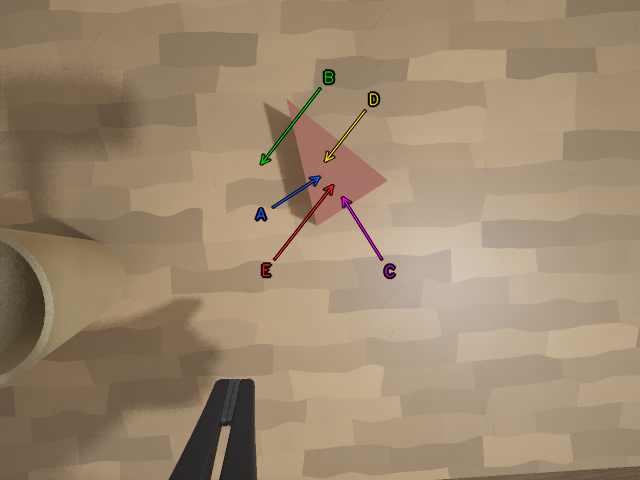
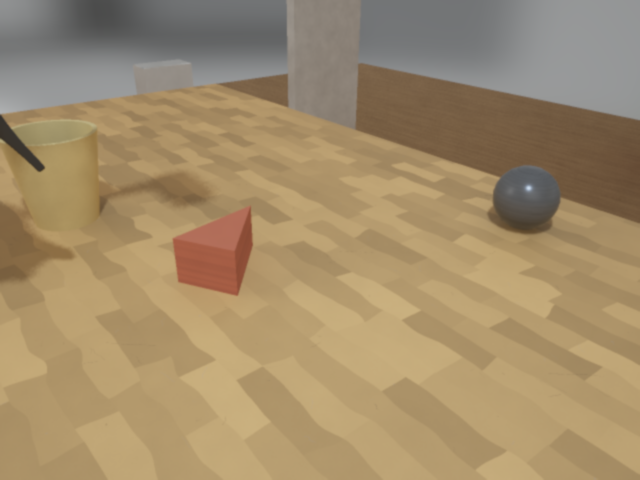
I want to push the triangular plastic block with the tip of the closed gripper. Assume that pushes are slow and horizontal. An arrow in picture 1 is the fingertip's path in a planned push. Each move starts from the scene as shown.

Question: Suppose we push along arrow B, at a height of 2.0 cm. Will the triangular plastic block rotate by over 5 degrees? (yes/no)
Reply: yes

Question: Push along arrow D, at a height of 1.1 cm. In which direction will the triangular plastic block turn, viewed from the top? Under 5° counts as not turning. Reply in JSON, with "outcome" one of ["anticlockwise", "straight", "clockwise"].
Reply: {"outcome": "anticlockwise"}
